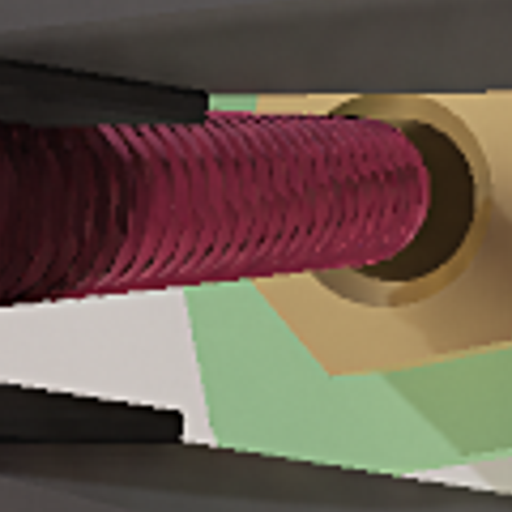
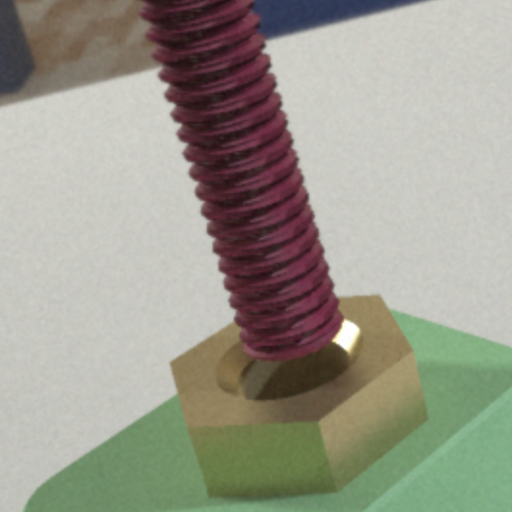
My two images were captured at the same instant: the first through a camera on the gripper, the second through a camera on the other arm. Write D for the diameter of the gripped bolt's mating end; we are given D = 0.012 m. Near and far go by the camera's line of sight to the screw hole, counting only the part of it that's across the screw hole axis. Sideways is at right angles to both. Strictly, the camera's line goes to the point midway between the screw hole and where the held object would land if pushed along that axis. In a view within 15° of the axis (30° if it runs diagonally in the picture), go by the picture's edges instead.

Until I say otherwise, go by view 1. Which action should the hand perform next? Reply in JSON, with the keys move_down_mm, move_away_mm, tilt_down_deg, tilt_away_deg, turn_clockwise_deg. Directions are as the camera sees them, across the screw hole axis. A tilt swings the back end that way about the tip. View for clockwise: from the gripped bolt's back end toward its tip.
{"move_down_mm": 0.4, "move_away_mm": -1.0, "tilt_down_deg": -4, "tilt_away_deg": 0, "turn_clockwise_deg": 0}
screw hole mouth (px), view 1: (384, 198)
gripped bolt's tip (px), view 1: (359, 190)
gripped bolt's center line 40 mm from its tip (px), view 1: (91, 200)
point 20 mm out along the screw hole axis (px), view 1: (270, 185)
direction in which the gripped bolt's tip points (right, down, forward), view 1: [0.64, -0.04, 0.77]
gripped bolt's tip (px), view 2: (294, 336)
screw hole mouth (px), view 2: (289, 356)
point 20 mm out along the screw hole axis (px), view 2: (249, 205)
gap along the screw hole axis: 2 mm
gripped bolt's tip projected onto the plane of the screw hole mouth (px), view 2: (299, 354)
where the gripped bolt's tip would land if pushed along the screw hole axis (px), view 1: (372, 192)
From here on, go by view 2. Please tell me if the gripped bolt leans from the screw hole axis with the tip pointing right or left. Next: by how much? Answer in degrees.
right, 1°
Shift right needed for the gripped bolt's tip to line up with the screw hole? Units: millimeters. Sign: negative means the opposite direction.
-1
